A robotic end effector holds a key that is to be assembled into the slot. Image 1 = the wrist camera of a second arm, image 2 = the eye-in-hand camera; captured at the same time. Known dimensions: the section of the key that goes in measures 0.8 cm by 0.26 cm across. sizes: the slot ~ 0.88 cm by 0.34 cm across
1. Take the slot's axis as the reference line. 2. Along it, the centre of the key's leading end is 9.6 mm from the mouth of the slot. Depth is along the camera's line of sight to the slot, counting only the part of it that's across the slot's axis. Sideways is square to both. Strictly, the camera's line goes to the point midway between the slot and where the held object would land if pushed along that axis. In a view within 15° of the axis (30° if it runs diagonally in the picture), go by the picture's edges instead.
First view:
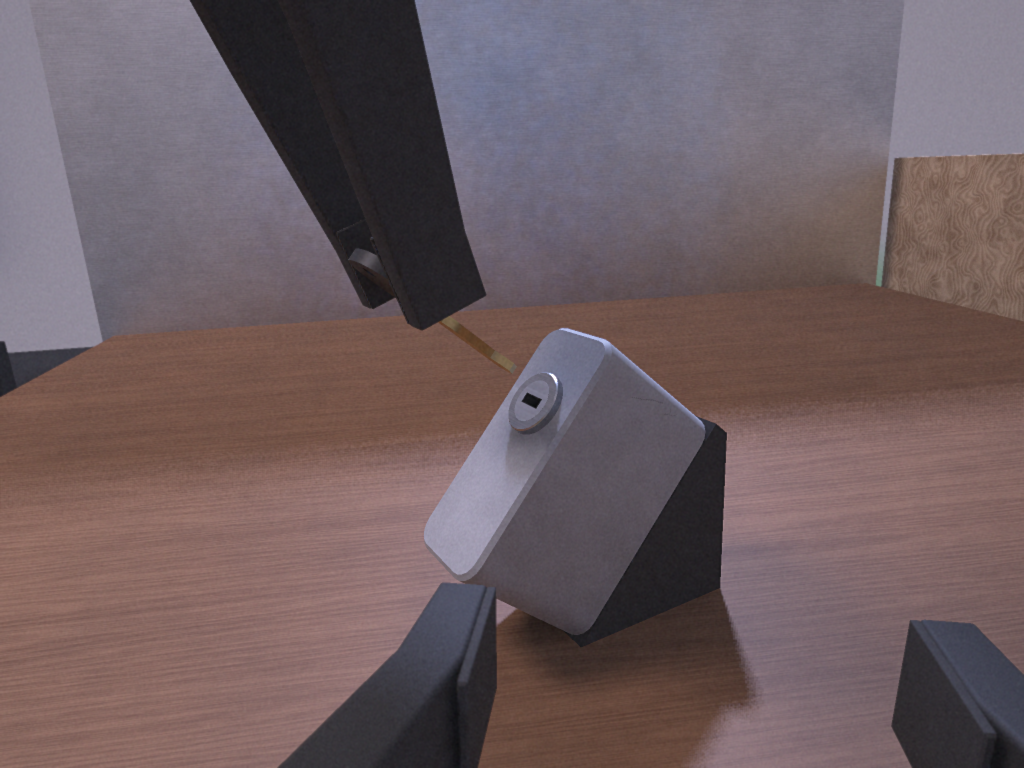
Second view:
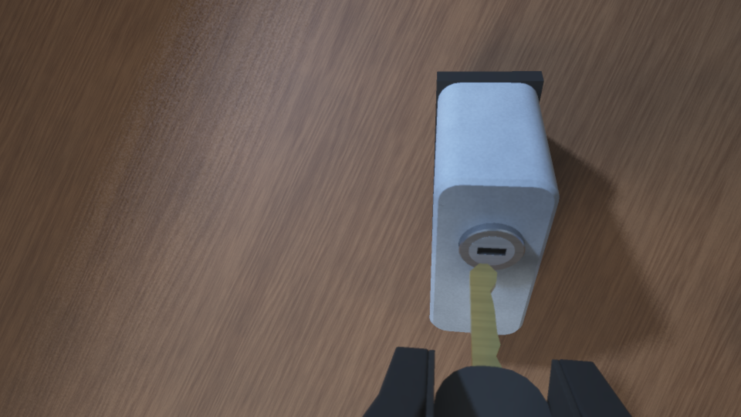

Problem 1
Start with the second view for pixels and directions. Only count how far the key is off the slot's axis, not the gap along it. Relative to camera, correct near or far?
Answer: Far

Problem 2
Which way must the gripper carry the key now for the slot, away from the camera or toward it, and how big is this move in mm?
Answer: Away from the camera, 5 mm.

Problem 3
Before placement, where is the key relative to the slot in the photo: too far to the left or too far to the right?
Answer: It's too far to the left.

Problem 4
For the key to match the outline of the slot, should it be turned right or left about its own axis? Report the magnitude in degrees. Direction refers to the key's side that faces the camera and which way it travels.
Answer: 0 degrees
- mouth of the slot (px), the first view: (531, 400)
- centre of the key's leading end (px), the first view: (512, 369)
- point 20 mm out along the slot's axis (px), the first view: (484, 367)
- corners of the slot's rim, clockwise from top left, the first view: (527, 392), (542, 399), (536, 409), (521, 401)
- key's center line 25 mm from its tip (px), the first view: (451, 324)
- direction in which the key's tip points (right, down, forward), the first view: [0.68, 0.49, 0.54]
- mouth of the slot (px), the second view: (491, 251)
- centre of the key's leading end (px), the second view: (483, 266)
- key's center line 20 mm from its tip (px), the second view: (486, 327)
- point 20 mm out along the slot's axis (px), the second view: (495, 306)
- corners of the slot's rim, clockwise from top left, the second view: (477, 247), (506, 248), (505, 255), (476, 254)
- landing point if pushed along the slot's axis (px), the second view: (481, 241)
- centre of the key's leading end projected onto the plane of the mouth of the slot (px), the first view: (533, 385)
